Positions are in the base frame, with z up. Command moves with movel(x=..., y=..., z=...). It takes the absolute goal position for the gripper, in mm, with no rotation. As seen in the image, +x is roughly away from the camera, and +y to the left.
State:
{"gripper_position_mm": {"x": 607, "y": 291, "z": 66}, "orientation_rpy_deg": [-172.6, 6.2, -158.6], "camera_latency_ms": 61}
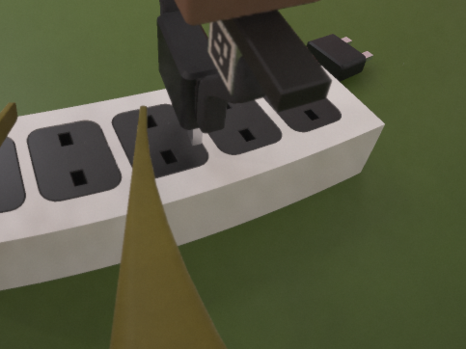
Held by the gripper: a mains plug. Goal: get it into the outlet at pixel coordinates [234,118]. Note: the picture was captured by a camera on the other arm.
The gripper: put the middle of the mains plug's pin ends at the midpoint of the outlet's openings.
movel(x=619, y=269, z=59)

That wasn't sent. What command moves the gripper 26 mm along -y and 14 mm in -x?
movel(x=593, y=265, z=66)

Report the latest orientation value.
[-172.6, 6.2, -158.6]
